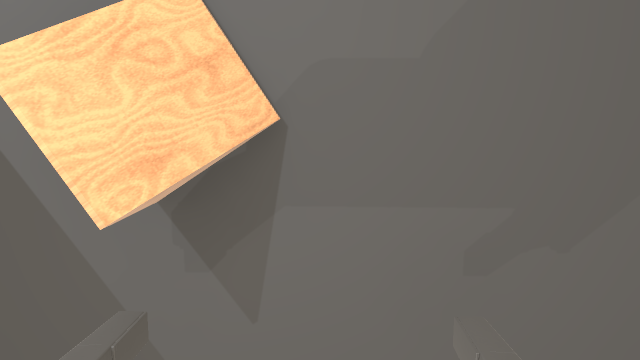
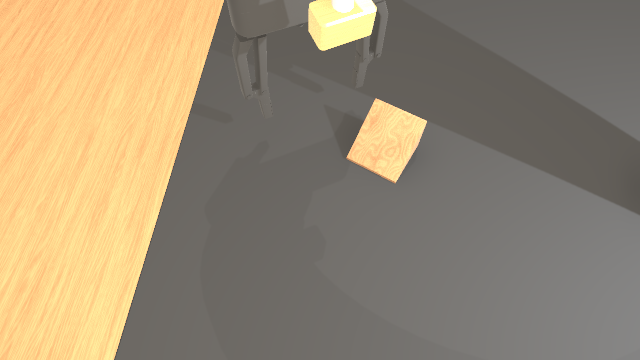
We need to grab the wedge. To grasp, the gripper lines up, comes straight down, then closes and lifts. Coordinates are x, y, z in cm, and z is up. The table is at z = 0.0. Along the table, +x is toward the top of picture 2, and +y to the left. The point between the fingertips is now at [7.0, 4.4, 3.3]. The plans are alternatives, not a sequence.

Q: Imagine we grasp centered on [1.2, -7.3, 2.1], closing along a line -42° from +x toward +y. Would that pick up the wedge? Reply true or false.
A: false

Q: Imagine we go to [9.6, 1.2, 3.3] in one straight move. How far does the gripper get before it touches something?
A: All the way

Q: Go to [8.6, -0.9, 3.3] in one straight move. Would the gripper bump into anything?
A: No.

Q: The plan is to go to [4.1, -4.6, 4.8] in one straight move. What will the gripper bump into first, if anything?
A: Nothing
